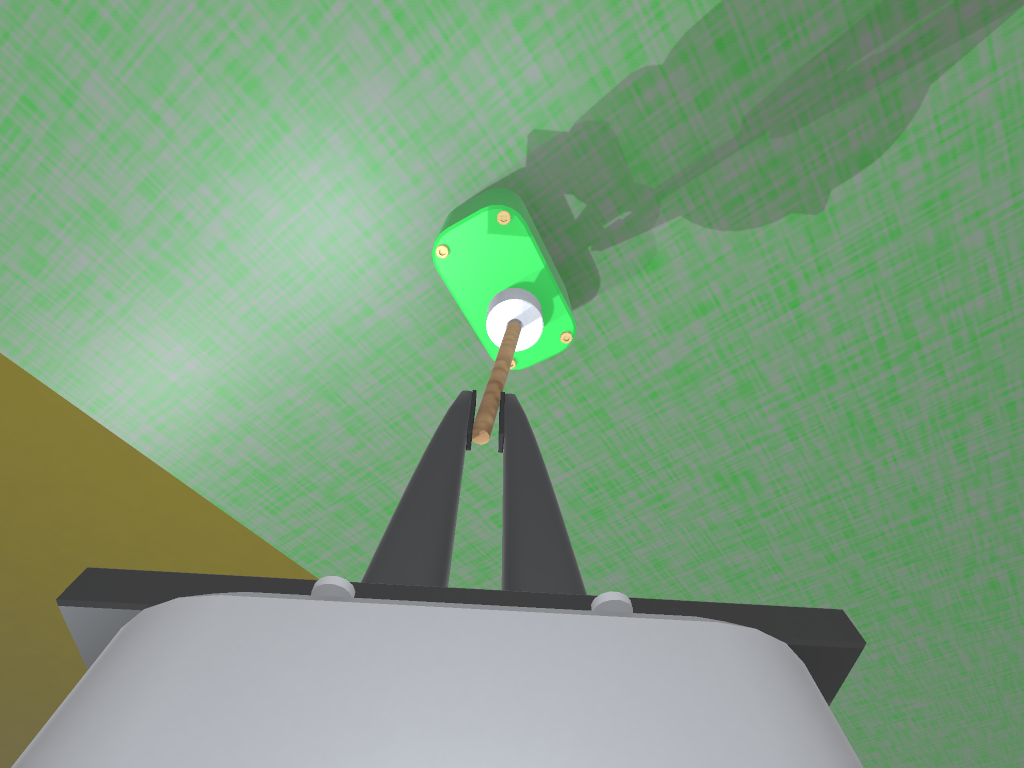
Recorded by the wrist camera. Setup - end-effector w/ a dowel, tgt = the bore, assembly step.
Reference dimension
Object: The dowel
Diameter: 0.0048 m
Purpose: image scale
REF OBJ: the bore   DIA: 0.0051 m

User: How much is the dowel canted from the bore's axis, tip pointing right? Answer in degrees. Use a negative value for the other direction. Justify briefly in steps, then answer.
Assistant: Tip at [514, 327]
50 mm back along its center line: [484, 420]
If it were straight, that would be at [515, 413]
The difference has a component of 31.1 px left
At about 4.03 px/mm, that's 31.1 / 4.03 = 7.7 mm
Its rear end leans asin(7.7 / 50) = 9° that way, so its tip points right
Answer: 9

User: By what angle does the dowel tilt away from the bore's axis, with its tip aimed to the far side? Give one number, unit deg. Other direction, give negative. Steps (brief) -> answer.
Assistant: If it were straight, the dowel would be seen about 25° from end-on
It's seen about 29° from end-on
Its rear end leans 29 - 25 = 4° to the far side, so its tip points to the near side
Answer: -4

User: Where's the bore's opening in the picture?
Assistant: [514, 326]

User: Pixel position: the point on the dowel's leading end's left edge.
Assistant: [506, 327]

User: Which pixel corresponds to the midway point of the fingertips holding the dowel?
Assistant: [488, 399]

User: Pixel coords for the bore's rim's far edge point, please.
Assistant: [514, 333]

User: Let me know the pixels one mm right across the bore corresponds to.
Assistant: 3.0

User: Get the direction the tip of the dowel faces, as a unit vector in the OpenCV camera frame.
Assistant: [0.16, -0.56, 0.81]

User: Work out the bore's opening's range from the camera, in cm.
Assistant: 16.8 cm

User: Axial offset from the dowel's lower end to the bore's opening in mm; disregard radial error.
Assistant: 2.1 mm

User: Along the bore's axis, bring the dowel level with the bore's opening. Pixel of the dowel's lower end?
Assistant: [514, 325]
